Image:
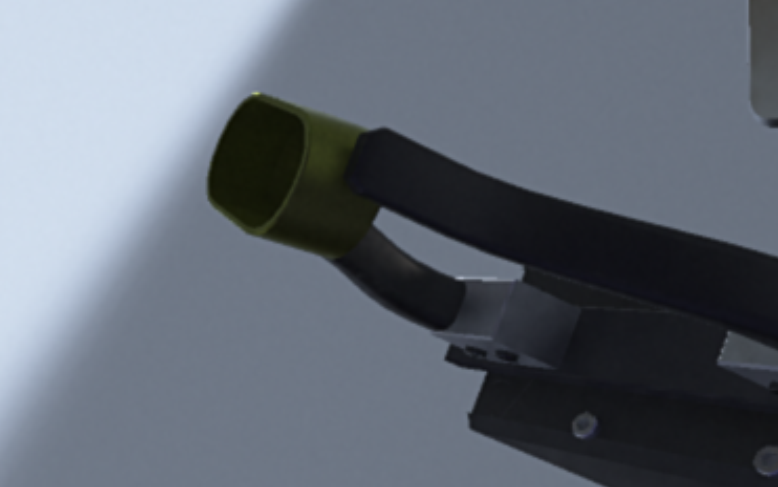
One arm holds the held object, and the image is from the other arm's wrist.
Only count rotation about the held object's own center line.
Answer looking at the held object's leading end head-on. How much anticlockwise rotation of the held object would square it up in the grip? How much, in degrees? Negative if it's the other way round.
19.1
